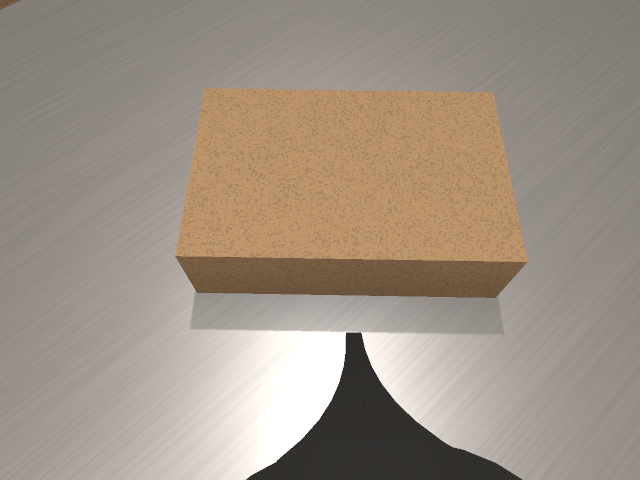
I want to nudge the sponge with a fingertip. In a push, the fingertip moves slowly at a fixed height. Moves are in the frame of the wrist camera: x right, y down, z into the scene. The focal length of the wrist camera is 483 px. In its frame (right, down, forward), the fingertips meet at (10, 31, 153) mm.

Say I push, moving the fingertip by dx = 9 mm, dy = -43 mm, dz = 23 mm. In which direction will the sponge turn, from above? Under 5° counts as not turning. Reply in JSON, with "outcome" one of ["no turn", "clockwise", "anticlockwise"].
{"outcome": "anticlockwise"}
